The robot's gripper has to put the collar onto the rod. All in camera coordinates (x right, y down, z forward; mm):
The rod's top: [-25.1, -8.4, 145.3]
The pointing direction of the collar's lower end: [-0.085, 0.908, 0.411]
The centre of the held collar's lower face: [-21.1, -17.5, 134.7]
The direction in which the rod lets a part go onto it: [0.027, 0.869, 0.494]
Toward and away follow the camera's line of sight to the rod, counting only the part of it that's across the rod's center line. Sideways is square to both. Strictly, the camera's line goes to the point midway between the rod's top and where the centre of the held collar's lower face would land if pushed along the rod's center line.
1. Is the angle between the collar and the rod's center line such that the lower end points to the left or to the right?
left
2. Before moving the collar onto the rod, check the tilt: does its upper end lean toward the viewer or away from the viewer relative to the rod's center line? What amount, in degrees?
away, 4°
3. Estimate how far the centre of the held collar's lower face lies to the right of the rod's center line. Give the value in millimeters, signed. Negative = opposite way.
+3.4
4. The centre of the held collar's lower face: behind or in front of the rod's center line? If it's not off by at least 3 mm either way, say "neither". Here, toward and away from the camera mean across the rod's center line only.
in front
